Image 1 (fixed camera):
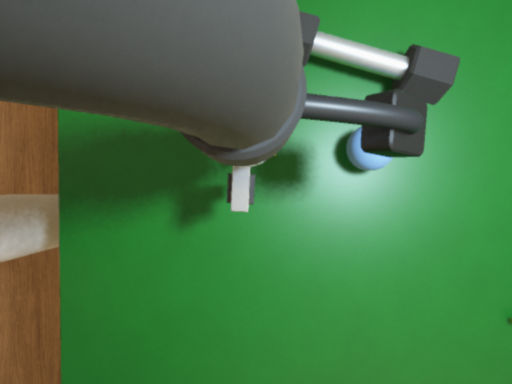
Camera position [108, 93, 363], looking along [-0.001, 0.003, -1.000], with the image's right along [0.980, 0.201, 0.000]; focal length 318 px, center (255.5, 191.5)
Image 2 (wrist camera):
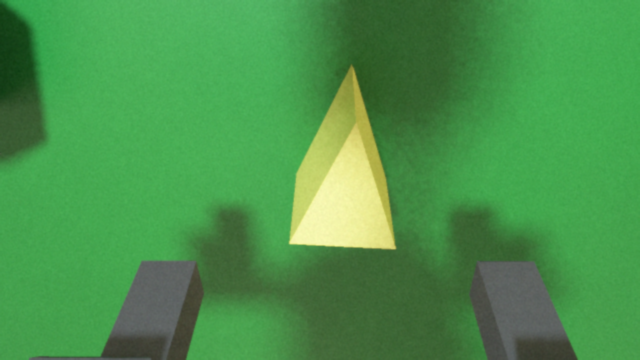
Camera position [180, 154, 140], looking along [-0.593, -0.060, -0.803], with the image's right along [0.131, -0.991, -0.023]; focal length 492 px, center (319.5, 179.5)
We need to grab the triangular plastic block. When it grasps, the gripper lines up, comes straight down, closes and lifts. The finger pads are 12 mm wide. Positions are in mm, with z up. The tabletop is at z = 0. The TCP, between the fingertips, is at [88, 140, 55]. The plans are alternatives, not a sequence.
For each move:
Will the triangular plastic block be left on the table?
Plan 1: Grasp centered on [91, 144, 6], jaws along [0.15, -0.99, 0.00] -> No
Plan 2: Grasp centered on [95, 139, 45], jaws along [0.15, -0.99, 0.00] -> Yes
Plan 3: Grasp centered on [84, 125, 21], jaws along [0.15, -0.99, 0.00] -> No
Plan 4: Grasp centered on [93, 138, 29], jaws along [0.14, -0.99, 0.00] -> No
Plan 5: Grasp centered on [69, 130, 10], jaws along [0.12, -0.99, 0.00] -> Yes
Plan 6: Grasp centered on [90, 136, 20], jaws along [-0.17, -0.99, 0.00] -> No
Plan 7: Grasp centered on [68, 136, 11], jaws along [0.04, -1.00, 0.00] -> Yes
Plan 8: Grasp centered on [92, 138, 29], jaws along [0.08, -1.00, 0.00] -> No
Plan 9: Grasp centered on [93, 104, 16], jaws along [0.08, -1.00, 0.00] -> Yes
